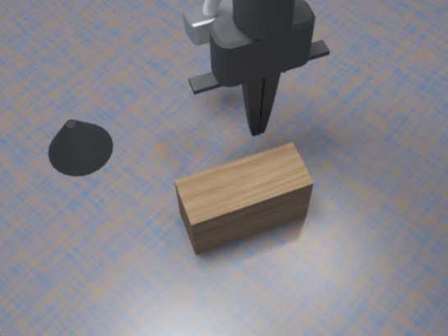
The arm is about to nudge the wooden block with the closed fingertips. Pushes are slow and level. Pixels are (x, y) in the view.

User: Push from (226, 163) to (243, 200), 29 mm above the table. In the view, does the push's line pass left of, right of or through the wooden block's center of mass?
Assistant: Through it

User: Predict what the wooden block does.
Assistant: It slides along with almost no turn.
